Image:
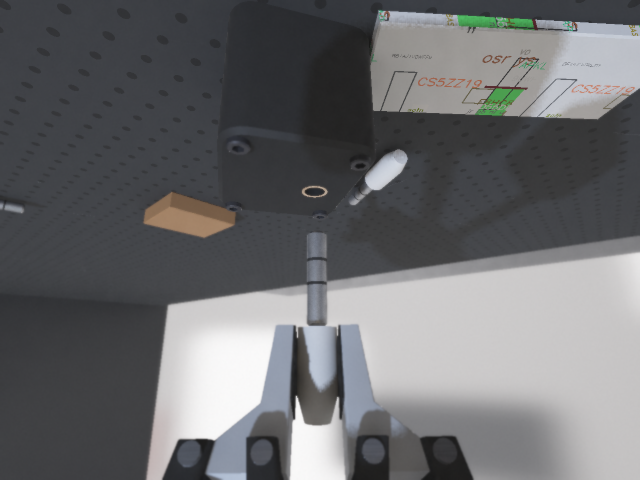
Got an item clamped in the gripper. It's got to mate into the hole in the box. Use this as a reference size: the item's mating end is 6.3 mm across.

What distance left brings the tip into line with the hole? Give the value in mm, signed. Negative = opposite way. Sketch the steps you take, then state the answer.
Tip at (316, 232), hole at (314, 191)
Gap along the axis ≈ 14.5 mm
Pushed straight in, it lands at (316, 192)
Its miss has a component of 2.0 px right
Scale that way ≈ 2.93 px/mm
Offset = 2.0 / 2.93 = 0.7 mm
Final answer: 0.7

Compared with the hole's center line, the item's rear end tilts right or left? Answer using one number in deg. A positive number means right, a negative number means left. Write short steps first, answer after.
Tip at (316, 232)
50 mm back along its center line: (317, 399)
If it were straight, that would be at (317, 399)
The difference has a component of 0.0 px left
At about 3.51 px/mm, that's 0.0 / 3.51 = 0.0 mm
Its rear end leans asin(0.0 / 50) = 0° that way
Final answer: 0

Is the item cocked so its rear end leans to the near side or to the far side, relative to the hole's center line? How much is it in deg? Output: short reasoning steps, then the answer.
Tip at (316, 232)
50 mm back along its center line: (317, 399)
If it were straight, that would be at (317, 399)
The difference has a component of 0.2 px to the far side
At about 0.59 px/mm, that's 0.2 / 0.59 = 0.3 mm
Its rear end leans asin(0.3 / 50) = 0° that way
Final answer: 0°
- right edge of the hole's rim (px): (324, 191)
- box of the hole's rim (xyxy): [304, 187, 324, 196]
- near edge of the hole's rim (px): (314, 187)
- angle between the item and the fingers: 29°
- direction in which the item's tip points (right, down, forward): [-0.01, -0.96, 0.29]
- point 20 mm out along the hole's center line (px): (314, 248)
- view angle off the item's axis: 72°
